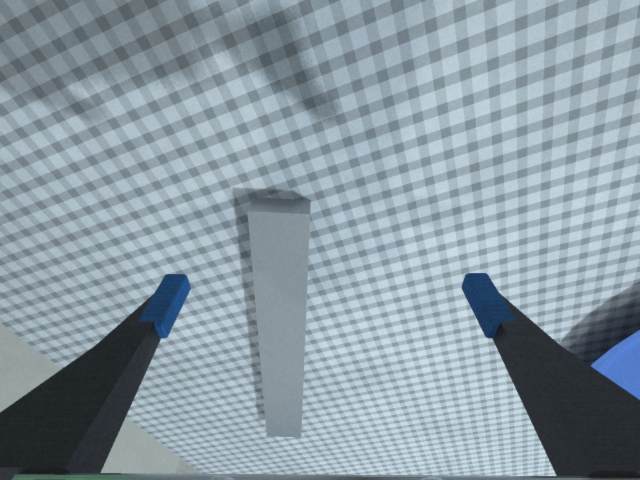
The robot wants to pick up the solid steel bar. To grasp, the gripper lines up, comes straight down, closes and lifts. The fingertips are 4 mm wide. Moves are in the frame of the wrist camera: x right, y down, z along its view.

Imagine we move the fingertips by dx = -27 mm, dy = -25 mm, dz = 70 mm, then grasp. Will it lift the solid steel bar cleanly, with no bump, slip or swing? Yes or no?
No
